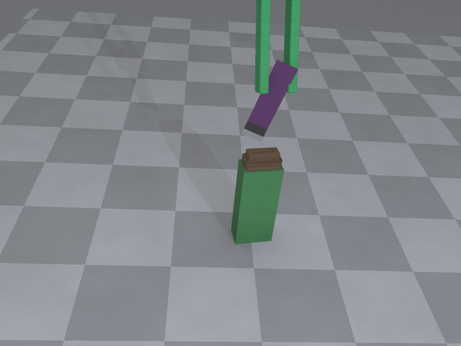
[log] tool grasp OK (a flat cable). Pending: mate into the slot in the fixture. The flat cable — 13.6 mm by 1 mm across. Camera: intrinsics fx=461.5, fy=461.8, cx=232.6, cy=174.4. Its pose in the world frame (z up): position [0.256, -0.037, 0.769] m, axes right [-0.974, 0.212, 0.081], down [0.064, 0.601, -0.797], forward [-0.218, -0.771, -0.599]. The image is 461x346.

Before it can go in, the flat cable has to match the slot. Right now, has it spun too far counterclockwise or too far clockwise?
clockwise

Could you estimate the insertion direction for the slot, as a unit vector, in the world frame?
[0.00, 0.00, -1.00]

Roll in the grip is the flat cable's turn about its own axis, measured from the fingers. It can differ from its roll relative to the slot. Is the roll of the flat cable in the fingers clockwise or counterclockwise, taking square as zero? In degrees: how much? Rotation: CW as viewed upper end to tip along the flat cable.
clockwise, 23 degrees

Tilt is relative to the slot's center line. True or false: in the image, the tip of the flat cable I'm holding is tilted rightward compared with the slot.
False

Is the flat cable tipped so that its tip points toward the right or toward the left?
Its tip points toward the left.

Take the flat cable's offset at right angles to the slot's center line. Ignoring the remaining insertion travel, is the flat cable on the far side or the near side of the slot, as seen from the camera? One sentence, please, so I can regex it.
It is on the near side.

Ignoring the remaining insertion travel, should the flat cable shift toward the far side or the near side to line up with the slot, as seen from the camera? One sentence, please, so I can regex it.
It should shift toward the far side.

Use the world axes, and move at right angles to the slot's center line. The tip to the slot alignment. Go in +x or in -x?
-x

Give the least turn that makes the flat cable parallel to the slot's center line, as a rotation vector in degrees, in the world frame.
[4, 16, 0]
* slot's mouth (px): (263, 151)
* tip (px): (251, 137)
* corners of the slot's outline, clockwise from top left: (252, 151), (273, 150), (273, 151), (253, 152)
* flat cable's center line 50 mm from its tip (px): (284, 70)
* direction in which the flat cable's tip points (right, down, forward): [-0.37, 0.74, 0.57]
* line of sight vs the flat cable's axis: 61 degrees
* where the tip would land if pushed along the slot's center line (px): (249, 152)
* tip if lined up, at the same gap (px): (265, 136)
